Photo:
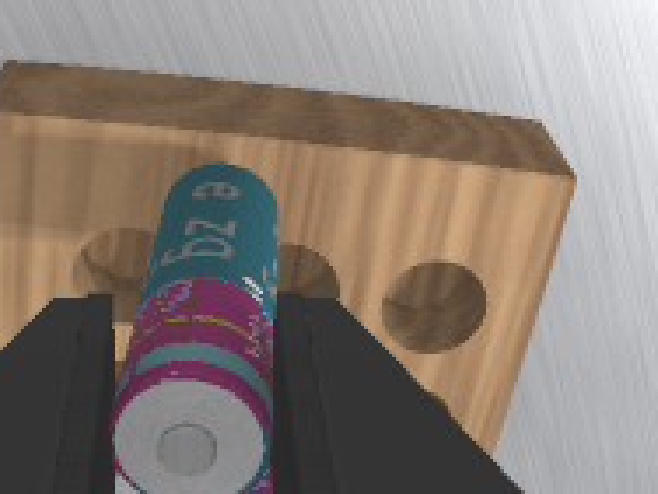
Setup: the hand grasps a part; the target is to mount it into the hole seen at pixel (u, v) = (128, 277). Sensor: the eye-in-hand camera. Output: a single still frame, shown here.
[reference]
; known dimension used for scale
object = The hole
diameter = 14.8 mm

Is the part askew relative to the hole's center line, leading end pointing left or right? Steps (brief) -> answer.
Leading end at [221, 216]
50 mm back along its center line: [188, 445]
If it were straight, that would be at [229, 479]
The difference has a component of 42.9 px left
At about 11.53 px/mm, that's 42.9 / 11.53 = 3.7 mm
Its back end leans asin(3.7 / 50) = 4° that way, so its leading end points right
So: right
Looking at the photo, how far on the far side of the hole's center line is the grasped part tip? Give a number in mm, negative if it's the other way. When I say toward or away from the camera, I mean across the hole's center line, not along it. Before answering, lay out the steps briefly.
Leading end at [221, 216], hole at [128, 277]
Gap along the axis ≈ 5.1 mm
Pushed straight in, it lands at [220, 198]
Its miss has a component of 83.2 px toward the camera
Scale that way ≈ 6.81 px/mm
Offset = 83.2 / 6.81 = 12.2 mm
So: -12.2
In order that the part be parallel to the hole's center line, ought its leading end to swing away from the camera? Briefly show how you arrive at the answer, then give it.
If it were straight, the part would be seen about 27° from end-on
It's seen about 23° from end-on
Its back end leans 27 - 23 = 4° toward the camera, so its leading end points away from the camera
So: no
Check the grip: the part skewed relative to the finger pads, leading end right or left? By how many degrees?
right, 4°
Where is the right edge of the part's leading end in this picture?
[278, 220]
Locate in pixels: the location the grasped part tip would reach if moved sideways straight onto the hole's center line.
[126, 297]
